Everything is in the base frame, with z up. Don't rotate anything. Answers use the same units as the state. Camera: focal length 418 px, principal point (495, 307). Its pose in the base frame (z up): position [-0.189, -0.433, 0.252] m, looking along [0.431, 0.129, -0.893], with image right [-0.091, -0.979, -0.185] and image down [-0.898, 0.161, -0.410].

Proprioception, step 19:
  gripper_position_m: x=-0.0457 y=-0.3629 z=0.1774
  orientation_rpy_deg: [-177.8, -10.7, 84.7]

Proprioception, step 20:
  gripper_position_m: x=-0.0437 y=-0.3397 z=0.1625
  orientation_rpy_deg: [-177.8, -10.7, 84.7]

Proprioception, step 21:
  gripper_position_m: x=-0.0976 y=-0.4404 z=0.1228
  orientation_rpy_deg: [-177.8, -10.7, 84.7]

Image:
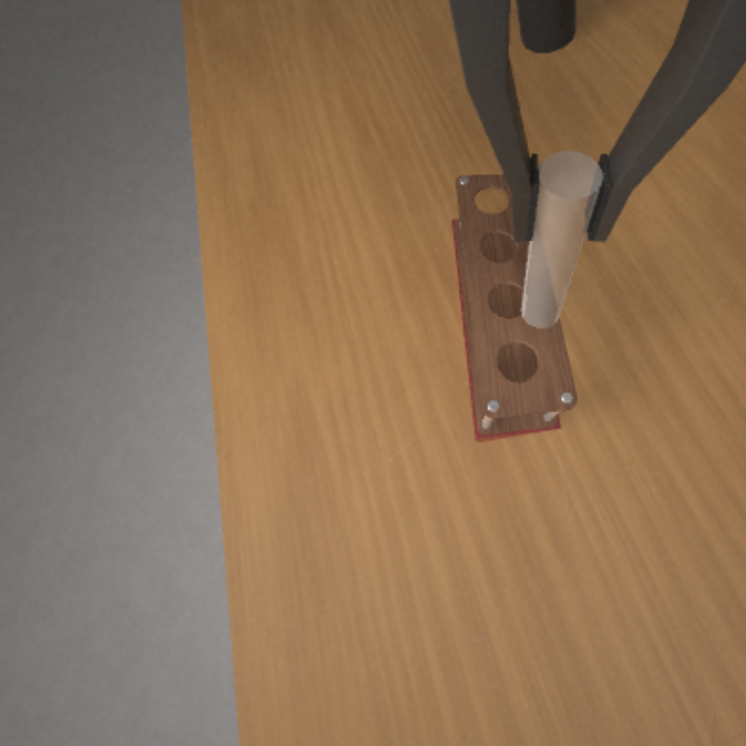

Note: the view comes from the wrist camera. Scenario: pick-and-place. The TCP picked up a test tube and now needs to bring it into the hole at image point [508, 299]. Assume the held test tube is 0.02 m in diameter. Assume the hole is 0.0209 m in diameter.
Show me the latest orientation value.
[-177.8, -10.7, 84.7]

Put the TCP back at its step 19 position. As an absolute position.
x=-0.0457 y=-0.3629 z=0.1774

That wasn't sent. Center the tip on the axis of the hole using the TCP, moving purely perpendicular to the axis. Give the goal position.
x=-0.0861 y=-0.4262 z=0.1268
